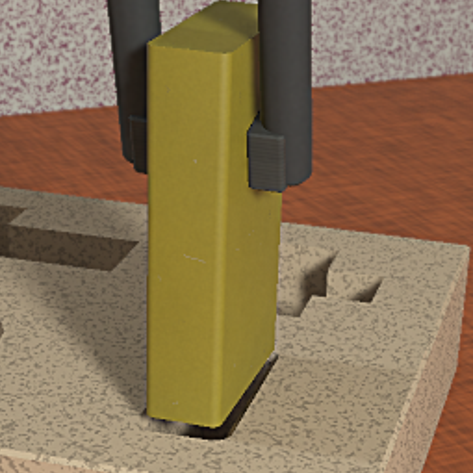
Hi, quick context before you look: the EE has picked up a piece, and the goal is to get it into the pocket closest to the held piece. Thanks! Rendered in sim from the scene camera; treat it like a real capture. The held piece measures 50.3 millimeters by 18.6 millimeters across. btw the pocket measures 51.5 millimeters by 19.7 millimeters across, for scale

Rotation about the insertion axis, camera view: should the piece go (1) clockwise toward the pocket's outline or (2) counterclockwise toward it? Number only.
2
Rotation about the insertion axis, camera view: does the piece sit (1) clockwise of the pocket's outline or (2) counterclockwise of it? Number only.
1
